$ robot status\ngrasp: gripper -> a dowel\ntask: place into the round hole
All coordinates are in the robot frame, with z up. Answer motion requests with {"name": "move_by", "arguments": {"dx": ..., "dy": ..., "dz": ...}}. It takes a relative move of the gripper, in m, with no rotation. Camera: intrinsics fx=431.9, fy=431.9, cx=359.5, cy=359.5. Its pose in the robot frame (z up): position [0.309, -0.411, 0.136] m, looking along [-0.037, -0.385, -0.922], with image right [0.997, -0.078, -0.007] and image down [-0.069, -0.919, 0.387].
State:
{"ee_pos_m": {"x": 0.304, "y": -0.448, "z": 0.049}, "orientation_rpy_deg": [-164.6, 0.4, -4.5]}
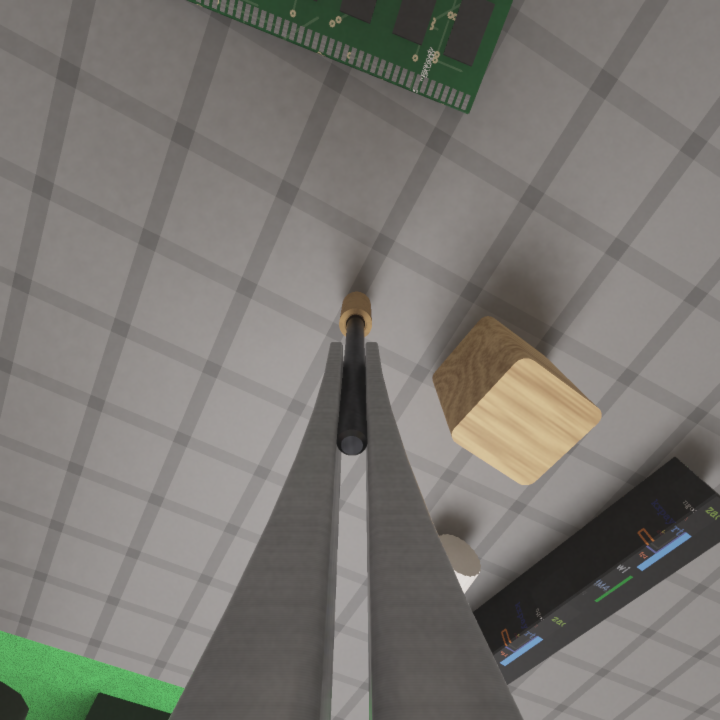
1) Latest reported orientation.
[-164.6, 0.4, -4.5]
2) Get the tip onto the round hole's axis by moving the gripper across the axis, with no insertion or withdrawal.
{"name": "move_by", "arguments": {"dx": 0.000, "dy": 0.000, "dz": 0.000}}
